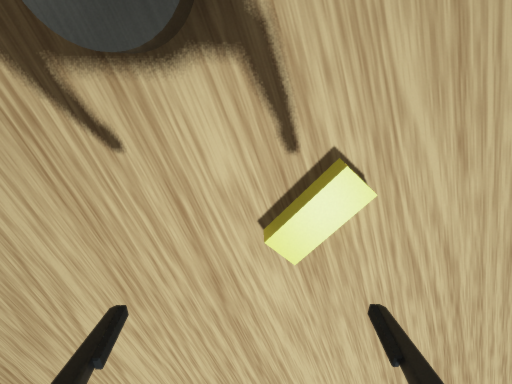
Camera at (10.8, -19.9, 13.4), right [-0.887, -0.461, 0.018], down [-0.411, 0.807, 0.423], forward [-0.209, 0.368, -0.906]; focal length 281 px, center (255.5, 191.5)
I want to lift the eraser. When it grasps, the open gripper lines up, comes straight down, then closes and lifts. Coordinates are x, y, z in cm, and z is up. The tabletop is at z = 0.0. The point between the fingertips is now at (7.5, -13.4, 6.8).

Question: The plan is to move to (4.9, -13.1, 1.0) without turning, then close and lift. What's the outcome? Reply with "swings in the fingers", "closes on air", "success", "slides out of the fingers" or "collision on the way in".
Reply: slides out of the fingers

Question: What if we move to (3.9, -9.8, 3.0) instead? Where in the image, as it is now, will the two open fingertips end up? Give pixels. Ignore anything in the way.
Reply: (205, 319) and (355, 318)

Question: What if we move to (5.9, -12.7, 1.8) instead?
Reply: (195, 248) and (348, 248)

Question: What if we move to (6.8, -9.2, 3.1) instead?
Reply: (147, 309) and (301, 308)

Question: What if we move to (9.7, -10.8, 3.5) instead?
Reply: (93, 272) and (268, 272)

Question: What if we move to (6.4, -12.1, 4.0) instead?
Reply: (170, 286) and (347, 285)

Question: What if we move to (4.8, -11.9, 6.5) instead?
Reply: (191, 354) and (399, 352)

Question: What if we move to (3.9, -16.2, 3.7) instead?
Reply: (264, 233) and (450, 234)
